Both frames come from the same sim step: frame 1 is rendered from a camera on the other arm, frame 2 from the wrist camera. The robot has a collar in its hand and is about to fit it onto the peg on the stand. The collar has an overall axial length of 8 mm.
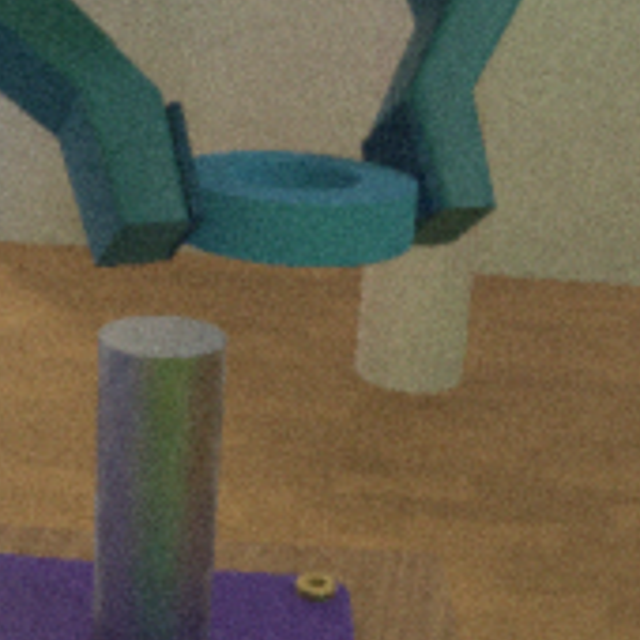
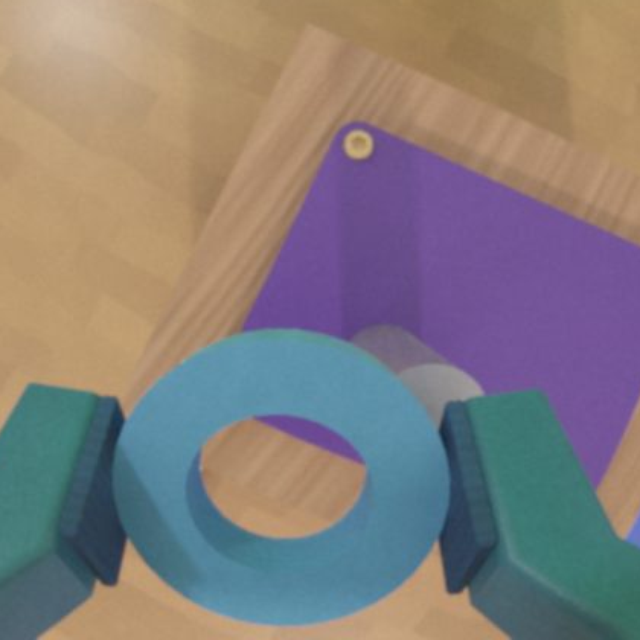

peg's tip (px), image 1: (163, 335)
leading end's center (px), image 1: (291, 234)
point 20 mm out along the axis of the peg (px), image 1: (169, 186)
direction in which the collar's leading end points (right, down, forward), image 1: [-0.04, 0.95, 0.32]
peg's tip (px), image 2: (427, 424)
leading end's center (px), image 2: (282, 469)
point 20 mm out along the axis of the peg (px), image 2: (467, 478)
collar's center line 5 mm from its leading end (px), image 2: (280, 486)
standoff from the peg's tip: 12.5 mm
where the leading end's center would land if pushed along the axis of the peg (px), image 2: (286, 436)
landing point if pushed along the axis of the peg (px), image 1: (284, 322)

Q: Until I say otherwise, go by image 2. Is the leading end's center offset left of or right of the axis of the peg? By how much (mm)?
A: left, 17.8 mm

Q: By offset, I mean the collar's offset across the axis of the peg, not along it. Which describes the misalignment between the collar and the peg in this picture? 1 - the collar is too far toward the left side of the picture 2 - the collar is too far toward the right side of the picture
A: 1

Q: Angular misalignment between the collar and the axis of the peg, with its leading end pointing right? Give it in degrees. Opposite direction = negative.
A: 0
